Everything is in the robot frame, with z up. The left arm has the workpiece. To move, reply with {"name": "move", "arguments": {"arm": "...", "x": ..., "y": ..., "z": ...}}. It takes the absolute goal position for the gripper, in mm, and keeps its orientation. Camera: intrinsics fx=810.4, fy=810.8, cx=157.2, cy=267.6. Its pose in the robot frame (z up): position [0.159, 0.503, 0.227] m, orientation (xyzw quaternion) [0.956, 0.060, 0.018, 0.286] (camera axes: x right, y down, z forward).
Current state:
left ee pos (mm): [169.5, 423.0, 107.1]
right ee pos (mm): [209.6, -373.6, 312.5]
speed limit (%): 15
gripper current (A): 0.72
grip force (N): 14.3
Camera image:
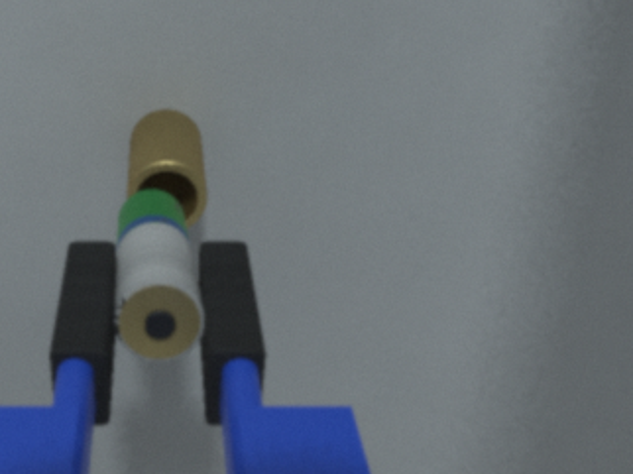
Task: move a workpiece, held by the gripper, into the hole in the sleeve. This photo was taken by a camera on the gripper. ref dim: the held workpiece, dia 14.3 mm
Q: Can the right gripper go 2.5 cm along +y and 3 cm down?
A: {"name": "move", "arguments": {"arm": "right", "x": 209.6, "y": -348.6, "z": 282.5}}

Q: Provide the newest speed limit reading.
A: 15%
